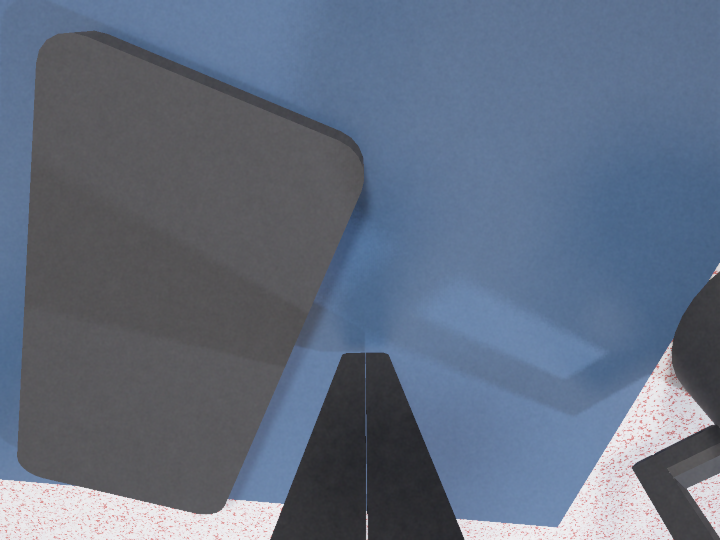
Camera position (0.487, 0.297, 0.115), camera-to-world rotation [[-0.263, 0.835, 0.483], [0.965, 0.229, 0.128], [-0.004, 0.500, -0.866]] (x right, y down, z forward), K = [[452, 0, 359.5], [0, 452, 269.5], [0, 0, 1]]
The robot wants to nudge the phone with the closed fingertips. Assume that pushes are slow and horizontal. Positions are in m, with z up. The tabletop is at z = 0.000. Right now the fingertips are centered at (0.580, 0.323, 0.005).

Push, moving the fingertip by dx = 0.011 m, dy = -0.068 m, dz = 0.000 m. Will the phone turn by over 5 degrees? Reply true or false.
false
